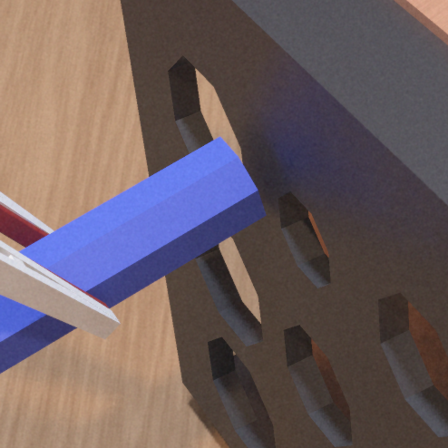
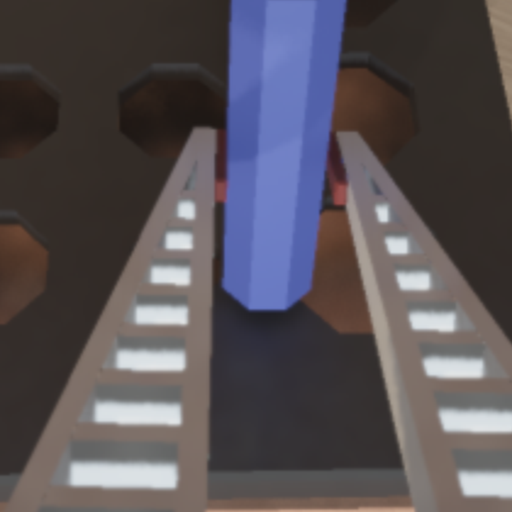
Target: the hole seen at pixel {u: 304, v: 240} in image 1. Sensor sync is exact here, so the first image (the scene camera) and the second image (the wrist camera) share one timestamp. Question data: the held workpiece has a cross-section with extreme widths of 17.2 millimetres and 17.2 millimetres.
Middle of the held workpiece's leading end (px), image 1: (239, 177)
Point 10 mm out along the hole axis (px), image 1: (256, 261)
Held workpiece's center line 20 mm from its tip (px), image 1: (148, 230)
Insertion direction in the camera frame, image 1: [0.83, -0.35, 0.43]
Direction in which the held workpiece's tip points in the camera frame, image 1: [0.82, -0.49, 0.31]
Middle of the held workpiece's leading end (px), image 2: (266, 274)
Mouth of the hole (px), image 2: (175, 264)
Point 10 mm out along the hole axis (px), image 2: (174, 240)
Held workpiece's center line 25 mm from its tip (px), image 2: (272, 191)
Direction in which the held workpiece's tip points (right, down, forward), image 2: [-0.01, 0.71, 0.71]
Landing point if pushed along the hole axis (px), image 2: (265, 281)
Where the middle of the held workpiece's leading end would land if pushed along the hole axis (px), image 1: (254, 171)
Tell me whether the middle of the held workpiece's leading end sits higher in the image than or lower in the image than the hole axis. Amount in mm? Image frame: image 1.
16 mm higher
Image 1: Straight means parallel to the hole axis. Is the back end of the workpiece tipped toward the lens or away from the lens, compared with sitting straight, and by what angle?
Away from the lens, 7°
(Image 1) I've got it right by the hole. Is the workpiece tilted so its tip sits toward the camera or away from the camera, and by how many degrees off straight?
Tip toward the camera, 7°
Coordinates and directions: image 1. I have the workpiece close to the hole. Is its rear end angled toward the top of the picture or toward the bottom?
Bottom
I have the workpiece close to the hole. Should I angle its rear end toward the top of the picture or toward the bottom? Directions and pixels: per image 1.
Top
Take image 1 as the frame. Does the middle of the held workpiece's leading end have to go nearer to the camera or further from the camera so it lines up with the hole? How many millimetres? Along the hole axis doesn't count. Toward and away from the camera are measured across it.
11 mm nearer
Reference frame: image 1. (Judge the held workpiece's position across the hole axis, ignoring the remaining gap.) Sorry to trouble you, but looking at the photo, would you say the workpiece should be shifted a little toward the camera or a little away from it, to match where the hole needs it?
toward
